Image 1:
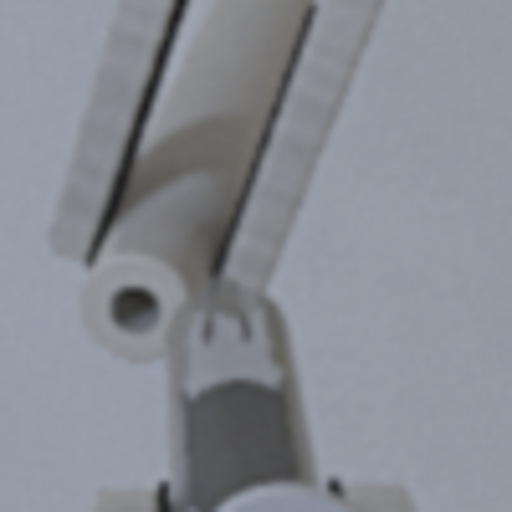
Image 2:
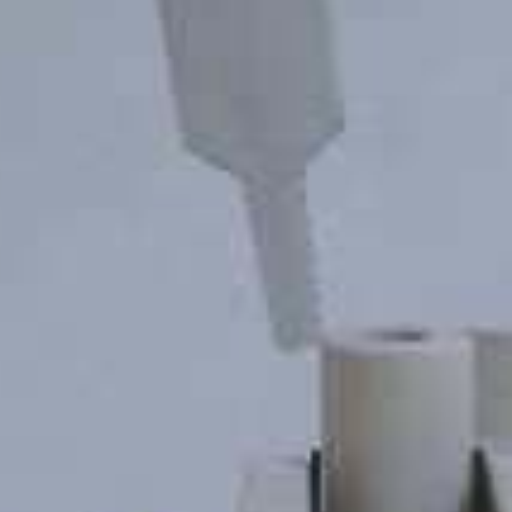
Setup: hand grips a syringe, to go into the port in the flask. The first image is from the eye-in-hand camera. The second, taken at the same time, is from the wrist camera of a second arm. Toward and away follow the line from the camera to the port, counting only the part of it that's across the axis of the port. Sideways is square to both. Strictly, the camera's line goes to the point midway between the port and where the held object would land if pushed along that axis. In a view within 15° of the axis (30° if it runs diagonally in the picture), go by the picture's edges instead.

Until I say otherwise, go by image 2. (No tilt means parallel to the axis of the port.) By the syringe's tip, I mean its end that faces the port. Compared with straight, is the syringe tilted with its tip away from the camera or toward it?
It's tilted with its tip away from the camera.

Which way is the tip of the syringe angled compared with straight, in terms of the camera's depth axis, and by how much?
Away from the camera, 9°

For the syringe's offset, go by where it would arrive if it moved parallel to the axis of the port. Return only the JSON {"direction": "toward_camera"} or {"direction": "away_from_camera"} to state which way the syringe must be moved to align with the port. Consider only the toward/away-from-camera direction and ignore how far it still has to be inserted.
{"direction": "away_from_camera"}

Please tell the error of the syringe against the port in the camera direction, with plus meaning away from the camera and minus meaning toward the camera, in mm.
-5.4 mm

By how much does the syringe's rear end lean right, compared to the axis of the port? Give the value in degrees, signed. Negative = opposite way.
-8

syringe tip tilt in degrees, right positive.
8

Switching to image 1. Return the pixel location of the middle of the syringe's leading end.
(222, 291)

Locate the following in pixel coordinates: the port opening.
(135, 310)

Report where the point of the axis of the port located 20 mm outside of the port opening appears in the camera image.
(93, 403)

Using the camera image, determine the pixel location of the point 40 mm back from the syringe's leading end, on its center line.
(240, 450)

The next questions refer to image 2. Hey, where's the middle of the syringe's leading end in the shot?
(298, 341)

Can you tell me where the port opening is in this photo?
(397, 335)

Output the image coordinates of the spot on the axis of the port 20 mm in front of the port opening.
(397, 59)

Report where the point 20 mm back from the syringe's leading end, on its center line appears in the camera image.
(253, 63)

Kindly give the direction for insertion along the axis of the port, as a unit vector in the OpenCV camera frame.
[0.01, 0.98, 0.22]

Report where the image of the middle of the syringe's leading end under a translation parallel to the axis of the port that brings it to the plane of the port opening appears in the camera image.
(298, 348)

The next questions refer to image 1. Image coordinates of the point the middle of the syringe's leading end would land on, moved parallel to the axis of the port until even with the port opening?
(222, 289)

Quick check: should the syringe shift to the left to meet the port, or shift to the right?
It should shift to the left.

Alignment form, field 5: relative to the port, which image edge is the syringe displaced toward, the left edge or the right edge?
Right edge
